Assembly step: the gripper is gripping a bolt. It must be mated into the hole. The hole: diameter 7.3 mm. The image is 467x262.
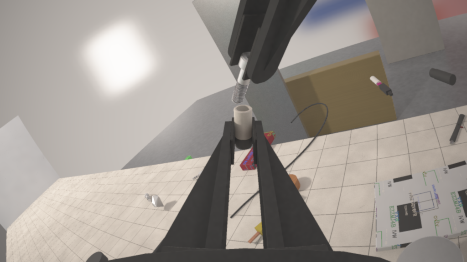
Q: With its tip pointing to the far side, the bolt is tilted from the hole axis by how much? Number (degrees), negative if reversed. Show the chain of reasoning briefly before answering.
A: Tip at (237, 100)
10 mm back along its center line: (241, 86)
If it were straight, that would be at (236, 82)
The difference has a component of 2.4 px to the near side
At about 0.72 px/mm, that's 2.4 / 0.72 = 3.3 mm
Its rear end leans asin(3.3 / 10) = 19° that way, so its tip points to the far side
Answer: 19

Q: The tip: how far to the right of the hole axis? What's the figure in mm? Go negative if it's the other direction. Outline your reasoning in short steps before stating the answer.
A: Tip at (237, 100), hole at (243, 108)
Gap along the axis ≈ 5.9 mm
Pushed straight in, it lands at (237, 110)
Its miss has a component of 5.6 px left
Scale that way ≈ 1.88 px/mm
Offset = 5.6 / 1.88 = 3.0 mm
Answer: -3.0

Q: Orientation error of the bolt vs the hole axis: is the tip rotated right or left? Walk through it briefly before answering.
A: Tip at (237, 100)
10 mm back along its center line: (241, 86)
If it were straight, that would be at (236, 82)
The difference has a component of 5.1 px right
At about 2.03 px/mm, that's 5.1 / 2.03 = 2.5 mm
Its rear end leans asin(2.5 / 10) = 14° that way, so its tip points left
Answer: Left

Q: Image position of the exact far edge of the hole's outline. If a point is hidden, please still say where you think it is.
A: (242, 105)

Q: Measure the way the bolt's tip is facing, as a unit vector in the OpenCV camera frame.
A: [-0.22, 0.60, 0.77]
